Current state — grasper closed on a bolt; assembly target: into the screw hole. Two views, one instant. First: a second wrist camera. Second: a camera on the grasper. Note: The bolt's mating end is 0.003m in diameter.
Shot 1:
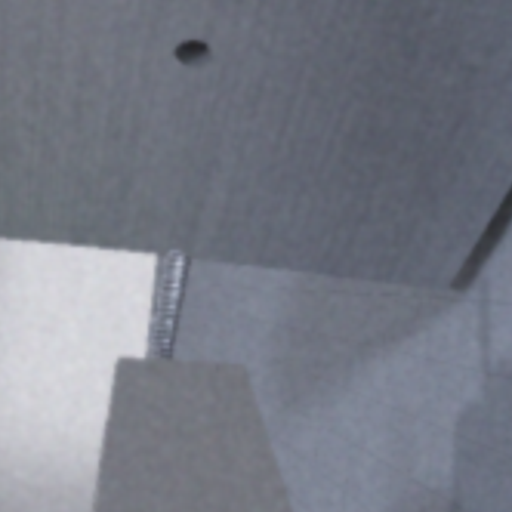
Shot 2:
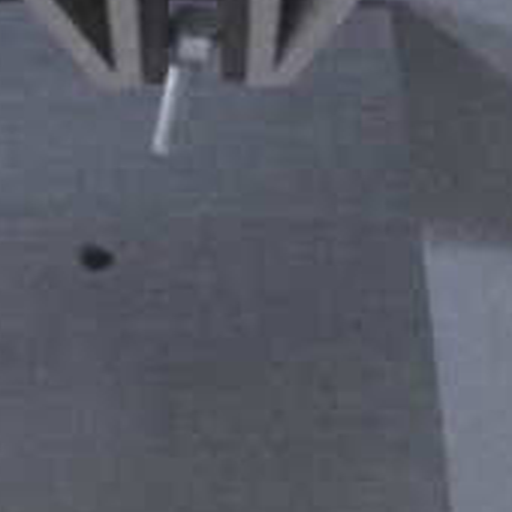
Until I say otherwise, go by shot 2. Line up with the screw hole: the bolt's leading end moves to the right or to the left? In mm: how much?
8.7 mm left
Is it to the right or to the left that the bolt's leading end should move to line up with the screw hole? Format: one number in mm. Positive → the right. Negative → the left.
-8.7
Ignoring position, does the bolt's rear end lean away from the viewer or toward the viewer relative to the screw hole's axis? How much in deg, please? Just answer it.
7° toward
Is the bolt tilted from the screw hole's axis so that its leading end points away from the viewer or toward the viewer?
away
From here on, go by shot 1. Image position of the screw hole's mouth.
(193, 53)
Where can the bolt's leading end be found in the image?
(178, 257)
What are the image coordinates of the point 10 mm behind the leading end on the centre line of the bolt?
(162, 335)
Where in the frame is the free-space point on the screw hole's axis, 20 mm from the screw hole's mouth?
(187, 183)
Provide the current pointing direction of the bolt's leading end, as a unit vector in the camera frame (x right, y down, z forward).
[0.18, -0.93, 0.33]
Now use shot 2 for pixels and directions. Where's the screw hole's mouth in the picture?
(97, 255)
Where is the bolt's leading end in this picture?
(165, 143)
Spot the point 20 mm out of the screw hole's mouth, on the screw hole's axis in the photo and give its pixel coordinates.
(90, 166)
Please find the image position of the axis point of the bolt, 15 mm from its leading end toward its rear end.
(183, 69)
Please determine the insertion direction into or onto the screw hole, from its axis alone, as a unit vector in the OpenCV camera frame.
[-0.07, 0.34, 0.94]
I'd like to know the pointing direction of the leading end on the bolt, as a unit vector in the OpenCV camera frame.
[-0.18, 0.22, 0.96]
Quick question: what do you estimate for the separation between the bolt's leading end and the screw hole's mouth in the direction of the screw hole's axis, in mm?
23.9
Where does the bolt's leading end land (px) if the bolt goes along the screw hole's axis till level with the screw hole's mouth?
(163, 253)
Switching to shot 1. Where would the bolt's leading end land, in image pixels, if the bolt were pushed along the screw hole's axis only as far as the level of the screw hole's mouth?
(186, 101)
